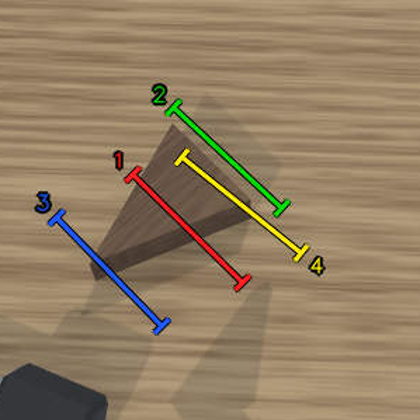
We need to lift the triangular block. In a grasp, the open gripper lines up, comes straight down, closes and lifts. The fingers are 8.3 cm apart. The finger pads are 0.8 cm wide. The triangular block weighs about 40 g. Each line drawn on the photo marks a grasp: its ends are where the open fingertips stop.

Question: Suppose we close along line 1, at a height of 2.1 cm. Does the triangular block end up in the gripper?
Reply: Yes.
